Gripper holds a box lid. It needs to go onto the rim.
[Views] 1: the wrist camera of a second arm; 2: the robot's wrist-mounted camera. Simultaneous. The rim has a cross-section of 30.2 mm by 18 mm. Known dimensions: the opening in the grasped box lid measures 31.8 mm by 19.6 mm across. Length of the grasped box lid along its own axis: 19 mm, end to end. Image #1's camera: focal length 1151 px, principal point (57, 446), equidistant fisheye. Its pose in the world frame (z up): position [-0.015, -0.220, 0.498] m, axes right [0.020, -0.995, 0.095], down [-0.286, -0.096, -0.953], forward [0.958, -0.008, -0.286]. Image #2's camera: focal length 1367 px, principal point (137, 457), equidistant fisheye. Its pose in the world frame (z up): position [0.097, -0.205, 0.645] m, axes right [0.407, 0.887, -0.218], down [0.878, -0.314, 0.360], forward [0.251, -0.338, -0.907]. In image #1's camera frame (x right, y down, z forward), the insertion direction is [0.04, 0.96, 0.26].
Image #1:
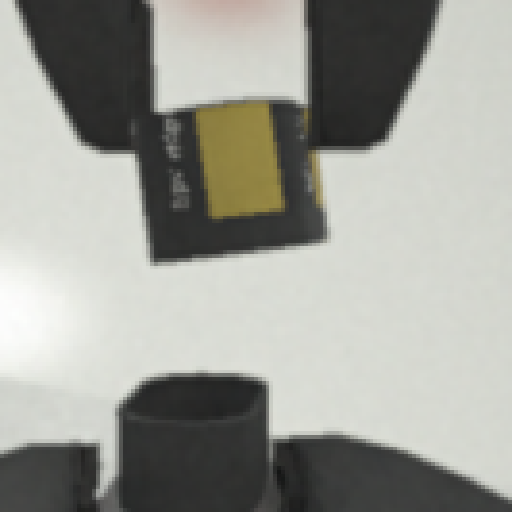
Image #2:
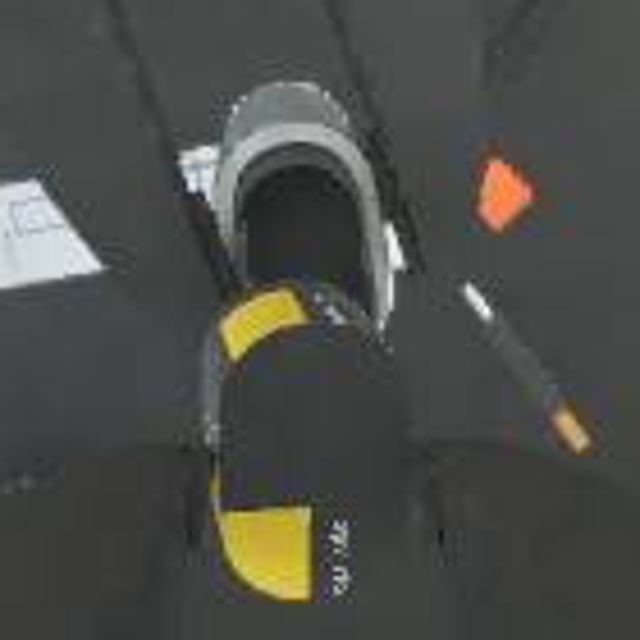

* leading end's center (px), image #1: (244, 252)
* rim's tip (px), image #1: (196, 395)
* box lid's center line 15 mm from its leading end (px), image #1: (229, 145)
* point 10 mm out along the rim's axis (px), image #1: (195, 319)
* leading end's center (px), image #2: (289, 408)
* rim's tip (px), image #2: (305, 261)
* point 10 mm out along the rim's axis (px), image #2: (308, 277)
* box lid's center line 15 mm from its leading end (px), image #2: (309, 452)
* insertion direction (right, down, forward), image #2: [0.09, -0.34, 0.94]
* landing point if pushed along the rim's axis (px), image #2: (287, 370)
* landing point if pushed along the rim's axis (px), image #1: (244, 373)
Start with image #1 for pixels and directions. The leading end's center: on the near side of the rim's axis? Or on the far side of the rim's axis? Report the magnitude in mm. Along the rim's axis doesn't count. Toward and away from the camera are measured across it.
far side, 14 mm
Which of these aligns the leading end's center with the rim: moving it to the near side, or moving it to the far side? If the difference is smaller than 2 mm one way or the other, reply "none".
near side
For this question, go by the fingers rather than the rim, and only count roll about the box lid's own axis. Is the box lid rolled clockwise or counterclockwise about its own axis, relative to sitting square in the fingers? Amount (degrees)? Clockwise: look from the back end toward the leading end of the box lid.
clockwise, 0.2 degrees
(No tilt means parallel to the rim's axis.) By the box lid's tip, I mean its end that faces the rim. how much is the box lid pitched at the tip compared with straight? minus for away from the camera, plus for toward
+5.0°
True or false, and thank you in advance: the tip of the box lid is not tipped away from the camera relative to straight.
True
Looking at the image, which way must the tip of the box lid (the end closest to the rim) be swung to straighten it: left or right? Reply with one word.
left
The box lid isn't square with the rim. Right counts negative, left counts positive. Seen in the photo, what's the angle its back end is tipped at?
6.8°
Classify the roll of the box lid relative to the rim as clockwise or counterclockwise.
clockwise
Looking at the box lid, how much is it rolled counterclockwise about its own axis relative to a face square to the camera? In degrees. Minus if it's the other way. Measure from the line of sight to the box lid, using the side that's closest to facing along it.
-14.1
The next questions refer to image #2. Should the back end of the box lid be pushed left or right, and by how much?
Left, 8.0°
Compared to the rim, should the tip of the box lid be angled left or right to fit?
Right.
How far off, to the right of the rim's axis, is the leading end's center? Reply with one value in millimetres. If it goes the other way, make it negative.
-2
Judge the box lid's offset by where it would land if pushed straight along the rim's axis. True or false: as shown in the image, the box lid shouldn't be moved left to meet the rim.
True
